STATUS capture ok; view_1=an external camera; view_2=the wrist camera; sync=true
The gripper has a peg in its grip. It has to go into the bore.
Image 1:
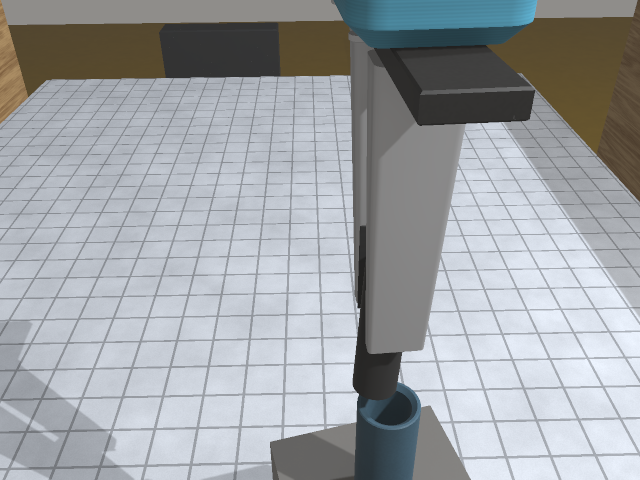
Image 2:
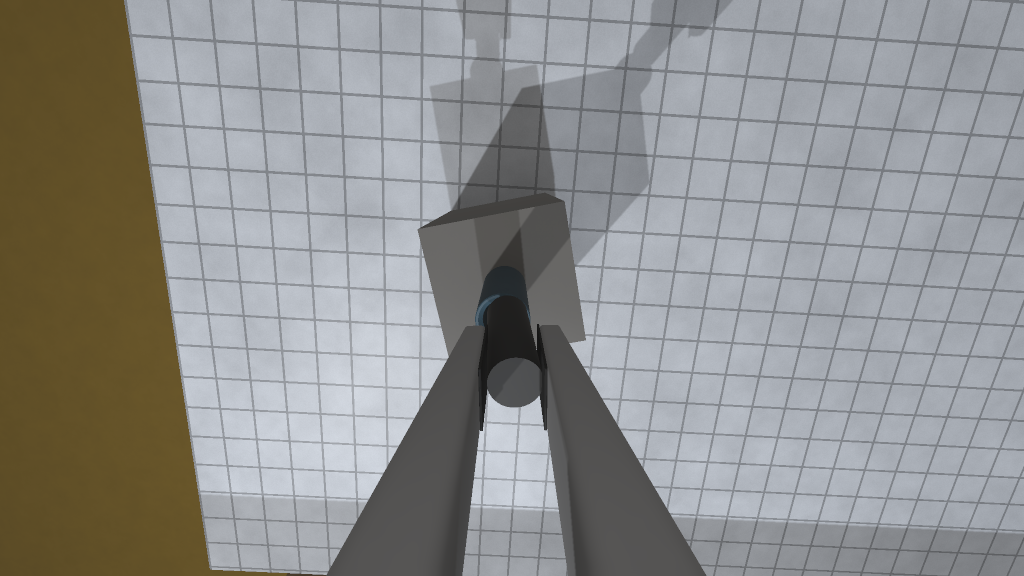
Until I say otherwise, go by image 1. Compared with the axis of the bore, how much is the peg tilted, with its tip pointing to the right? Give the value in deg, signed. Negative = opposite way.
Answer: -3

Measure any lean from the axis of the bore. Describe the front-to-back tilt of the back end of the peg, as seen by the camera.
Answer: Leaning away from the camera

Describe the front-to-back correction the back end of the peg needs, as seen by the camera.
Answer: Leaning toward the camera
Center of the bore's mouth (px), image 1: (389, 403)
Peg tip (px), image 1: (374, 384)
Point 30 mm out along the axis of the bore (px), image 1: (394, 338)
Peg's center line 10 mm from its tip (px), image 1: (377, 361)
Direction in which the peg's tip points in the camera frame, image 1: [-0.05, 0.86, 0.50]
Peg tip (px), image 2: (507, 314)
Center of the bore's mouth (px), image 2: (502, 320)
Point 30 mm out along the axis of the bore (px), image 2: (501, 350)
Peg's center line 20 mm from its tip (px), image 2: (509, 337)
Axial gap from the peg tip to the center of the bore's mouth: 8.0 mm
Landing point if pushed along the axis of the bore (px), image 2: (507, 308)
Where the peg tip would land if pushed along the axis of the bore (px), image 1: (373, 400)

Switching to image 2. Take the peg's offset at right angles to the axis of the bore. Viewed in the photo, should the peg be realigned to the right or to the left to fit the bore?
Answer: Left
